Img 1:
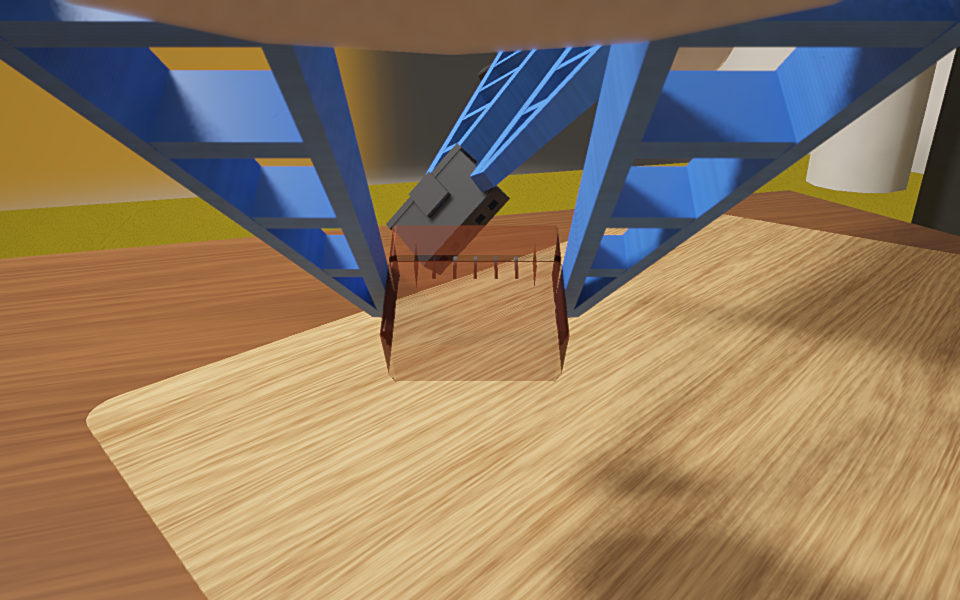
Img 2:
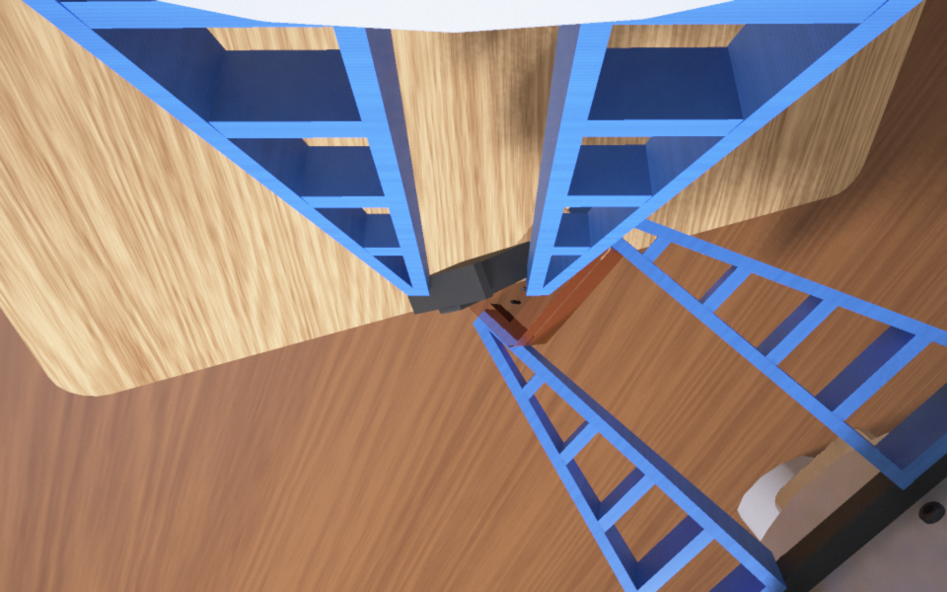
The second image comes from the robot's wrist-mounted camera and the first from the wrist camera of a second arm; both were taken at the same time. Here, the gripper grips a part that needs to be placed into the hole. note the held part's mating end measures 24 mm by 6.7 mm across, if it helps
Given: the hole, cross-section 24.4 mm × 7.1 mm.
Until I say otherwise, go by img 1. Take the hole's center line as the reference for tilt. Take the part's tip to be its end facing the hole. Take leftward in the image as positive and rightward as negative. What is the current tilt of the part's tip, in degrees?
-32°
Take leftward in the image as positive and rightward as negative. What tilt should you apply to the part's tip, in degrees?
32°
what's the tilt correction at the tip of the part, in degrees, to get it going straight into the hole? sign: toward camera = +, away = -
-3°
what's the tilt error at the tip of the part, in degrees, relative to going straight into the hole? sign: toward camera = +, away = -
+3°
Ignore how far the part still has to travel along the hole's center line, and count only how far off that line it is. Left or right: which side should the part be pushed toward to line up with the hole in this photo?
right
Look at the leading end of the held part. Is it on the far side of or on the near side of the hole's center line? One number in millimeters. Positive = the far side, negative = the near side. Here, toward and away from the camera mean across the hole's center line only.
+4
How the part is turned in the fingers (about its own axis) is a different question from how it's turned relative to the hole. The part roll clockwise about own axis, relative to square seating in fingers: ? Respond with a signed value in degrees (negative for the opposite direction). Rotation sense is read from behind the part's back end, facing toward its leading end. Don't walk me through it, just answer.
-29
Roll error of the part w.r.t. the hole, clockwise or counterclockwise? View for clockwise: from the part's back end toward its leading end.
Clockwise
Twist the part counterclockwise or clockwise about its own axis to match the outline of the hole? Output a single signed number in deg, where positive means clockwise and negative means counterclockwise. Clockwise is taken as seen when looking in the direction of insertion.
-36
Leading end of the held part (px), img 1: (467, 232)
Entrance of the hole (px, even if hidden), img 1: (475, 252)
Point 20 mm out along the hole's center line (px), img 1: (475, 187)
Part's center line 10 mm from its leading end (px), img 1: (445, 207)
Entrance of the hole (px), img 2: (531, 274)
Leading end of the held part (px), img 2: (498, 265)
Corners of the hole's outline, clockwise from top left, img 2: (554, 225), (576, 244), (509, 323), (489, 303)
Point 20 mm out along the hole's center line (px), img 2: (499, 267)
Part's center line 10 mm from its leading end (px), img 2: (467, 279)
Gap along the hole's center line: 10 mm
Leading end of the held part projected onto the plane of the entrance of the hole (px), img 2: (514, 269)
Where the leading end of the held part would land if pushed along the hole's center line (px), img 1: (466, 265)
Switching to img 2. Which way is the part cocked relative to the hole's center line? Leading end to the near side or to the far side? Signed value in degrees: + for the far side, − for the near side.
-19
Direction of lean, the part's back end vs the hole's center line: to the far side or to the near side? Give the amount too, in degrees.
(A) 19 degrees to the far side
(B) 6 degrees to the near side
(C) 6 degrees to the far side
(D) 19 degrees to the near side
A
